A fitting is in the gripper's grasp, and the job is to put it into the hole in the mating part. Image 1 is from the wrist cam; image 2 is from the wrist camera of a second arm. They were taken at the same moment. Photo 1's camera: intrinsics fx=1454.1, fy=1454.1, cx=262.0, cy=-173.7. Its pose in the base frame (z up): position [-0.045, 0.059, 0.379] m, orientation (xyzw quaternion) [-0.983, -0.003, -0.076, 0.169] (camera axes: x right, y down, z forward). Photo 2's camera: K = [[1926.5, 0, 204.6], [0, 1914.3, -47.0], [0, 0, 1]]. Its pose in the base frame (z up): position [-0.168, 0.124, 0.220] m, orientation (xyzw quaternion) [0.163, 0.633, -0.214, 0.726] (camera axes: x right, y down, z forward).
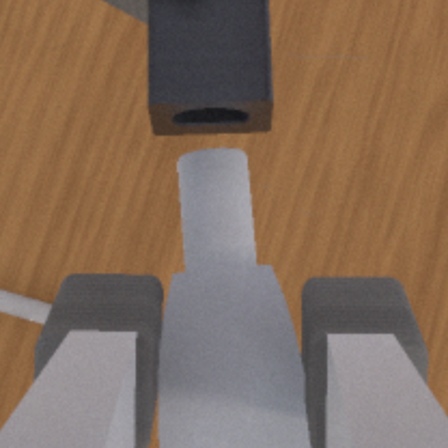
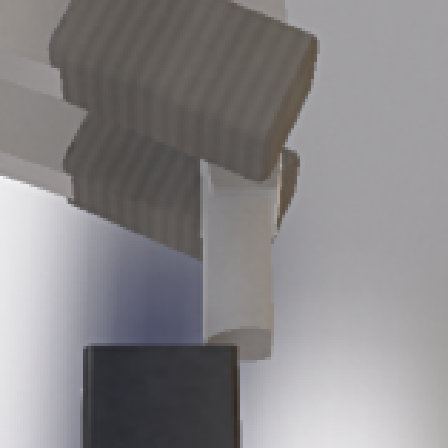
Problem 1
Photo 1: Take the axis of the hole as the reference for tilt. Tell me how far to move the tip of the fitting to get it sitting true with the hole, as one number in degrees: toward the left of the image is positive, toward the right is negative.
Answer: -3°

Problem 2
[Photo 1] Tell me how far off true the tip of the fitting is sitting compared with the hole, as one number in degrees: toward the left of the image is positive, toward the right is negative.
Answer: 3°

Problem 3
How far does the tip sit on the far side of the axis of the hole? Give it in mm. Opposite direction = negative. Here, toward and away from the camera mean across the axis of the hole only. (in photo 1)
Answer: 6.6

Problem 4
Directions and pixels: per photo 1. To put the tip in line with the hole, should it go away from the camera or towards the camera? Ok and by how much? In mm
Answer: Towards, 6.6 mm
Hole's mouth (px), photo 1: [211, 118]
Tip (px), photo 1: [212, 156]
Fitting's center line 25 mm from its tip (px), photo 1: [234, 435]
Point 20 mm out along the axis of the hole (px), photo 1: [216, 345]
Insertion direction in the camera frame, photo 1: [-0.04, -0.90, 0.44]
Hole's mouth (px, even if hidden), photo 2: [160, 370]
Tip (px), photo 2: [247, 344]
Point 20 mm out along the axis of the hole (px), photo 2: [159, 131]
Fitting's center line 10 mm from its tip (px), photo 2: [244, 226]
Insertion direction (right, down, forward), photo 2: [0.02, 0.85, -0.52]
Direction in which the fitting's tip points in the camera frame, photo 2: [0.01, 0.82, -0.57]
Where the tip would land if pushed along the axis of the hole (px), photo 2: [248, 369]
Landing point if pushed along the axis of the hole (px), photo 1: [211, 136]
